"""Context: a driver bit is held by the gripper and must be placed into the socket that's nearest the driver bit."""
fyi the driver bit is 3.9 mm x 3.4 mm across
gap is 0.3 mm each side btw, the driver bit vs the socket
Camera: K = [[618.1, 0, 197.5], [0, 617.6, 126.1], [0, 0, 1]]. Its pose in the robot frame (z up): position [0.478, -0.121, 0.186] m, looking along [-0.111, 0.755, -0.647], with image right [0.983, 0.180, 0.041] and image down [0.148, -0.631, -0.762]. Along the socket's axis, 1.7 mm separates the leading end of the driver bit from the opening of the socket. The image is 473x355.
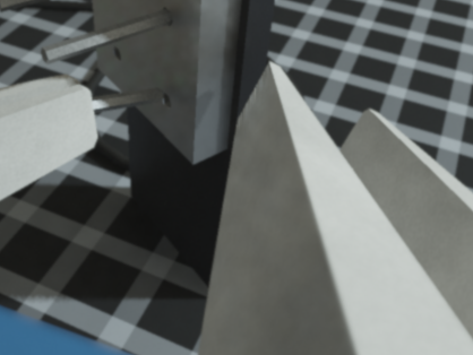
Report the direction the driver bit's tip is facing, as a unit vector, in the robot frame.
[0.69, 0.69, -0.22]

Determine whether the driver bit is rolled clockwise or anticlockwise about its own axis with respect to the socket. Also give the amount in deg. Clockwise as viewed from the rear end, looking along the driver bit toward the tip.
Can't tell exactly from this view: probably between 2° anticlockwise and 38° anticlockwise. A closer look or another angle would help.

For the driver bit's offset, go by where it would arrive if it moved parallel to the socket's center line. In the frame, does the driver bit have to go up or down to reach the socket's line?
It has to go down in the frame.

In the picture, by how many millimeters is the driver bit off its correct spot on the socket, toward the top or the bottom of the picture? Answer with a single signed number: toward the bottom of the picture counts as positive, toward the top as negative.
-2 mm

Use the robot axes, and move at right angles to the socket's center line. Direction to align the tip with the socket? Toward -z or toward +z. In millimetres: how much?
2 mm -z

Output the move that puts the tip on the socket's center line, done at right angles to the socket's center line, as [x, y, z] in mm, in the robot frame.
[0.3, -0.2, -2.5]

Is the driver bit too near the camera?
Yes

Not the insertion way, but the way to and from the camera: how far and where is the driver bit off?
1 mm too close to the camera

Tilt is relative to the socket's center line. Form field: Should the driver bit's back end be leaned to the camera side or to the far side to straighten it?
The back end should be leaned 8° to the far side.

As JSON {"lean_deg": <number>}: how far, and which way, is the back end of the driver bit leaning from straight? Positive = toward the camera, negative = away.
{"lean_deg": 8}

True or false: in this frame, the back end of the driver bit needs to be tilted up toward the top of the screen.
False
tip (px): (160, 94)
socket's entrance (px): (166, 100)
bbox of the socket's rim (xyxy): [161, 93, 170, 107]
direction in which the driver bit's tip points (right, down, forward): [0.80, -0.16, 0.58]
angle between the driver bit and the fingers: 13°
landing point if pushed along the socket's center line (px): (165, 92)
